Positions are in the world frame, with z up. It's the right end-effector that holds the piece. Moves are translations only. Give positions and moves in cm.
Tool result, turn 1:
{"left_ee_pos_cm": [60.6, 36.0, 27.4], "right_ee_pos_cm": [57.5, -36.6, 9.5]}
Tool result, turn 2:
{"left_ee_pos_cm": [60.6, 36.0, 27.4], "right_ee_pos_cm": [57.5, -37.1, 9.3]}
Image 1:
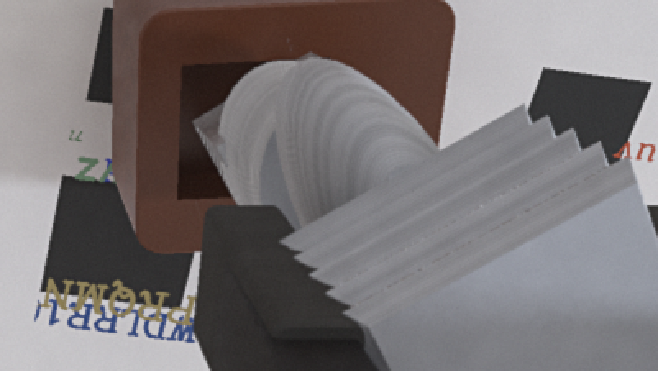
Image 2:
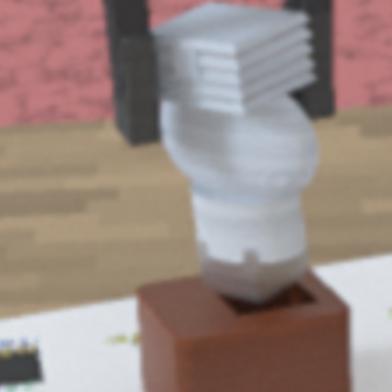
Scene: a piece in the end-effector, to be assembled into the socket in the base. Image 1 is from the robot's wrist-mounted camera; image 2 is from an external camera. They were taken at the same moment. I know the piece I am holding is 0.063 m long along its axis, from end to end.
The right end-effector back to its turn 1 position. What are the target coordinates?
[57.5, -36.6, 9.5]
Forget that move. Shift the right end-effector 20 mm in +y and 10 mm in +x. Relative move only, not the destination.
[1.0, 2.0, 0.0]
